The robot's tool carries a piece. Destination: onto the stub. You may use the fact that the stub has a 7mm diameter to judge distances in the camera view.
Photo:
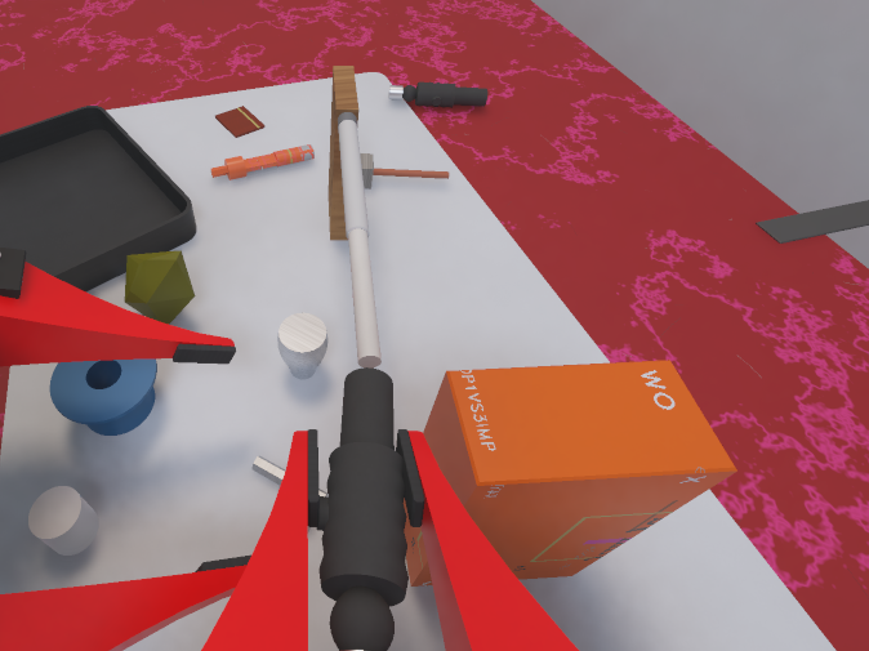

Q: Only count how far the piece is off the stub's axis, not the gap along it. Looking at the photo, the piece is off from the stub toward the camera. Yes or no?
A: Yes

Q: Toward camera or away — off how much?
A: 8.4 mm toward the camera.

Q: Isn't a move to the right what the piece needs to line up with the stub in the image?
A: Yes

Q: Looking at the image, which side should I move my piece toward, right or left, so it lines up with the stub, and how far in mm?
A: Right, 0.8 mm

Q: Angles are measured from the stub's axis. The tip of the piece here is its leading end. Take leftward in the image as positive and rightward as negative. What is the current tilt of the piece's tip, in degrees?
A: -5°

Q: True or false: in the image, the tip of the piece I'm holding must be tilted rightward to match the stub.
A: False

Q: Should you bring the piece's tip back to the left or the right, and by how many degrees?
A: The left, 5°

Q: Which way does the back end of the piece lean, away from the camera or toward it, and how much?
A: Toward the camera, 9 degrees.

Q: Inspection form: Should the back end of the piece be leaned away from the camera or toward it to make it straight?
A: The back end should be leaned 9° away from the camera.

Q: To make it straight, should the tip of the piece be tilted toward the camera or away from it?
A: The tip should be tilted 9° toward the camera.
